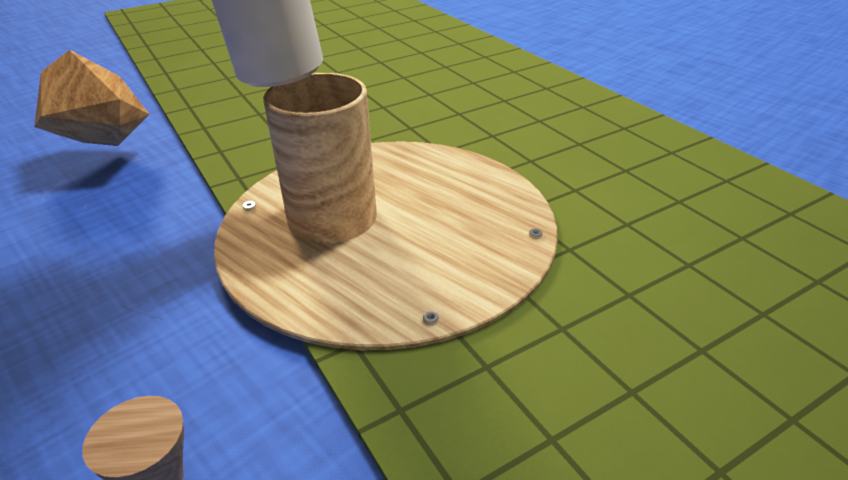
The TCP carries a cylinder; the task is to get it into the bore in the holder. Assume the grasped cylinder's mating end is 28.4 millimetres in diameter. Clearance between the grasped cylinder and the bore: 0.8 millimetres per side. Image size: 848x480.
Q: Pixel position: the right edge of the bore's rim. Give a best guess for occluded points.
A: (361, 86)

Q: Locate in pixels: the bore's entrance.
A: (315, 92)

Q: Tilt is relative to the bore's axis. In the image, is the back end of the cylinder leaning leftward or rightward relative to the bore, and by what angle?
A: Leftward, 6°

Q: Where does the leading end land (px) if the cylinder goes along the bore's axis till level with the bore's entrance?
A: (283, 82)

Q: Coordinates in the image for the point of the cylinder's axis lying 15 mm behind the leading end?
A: (268, 25)

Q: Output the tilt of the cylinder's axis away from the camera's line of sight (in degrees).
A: 72

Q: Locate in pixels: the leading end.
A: (281, 72)

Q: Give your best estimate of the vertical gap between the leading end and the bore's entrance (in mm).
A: 3.5

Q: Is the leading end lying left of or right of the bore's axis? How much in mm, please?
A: 9.6 mm left

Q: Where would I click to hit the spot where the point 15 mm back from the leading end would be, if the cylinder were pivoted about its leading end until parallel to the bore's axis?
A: (273, 25)

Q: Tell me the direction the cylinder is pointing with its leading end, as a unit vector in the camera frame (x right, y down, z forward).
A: [0.13, 0.80, 0.58]

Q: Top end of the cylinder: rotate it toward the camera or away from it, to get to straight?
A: Toward

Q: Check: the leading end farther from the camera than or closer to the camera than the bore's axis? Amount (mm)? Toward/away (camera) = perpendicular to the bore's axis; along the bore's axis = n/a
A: 10.9 mm farther

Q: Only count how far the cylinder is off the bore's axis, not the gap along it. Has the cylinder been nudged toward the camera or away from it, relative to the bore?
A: Away from it
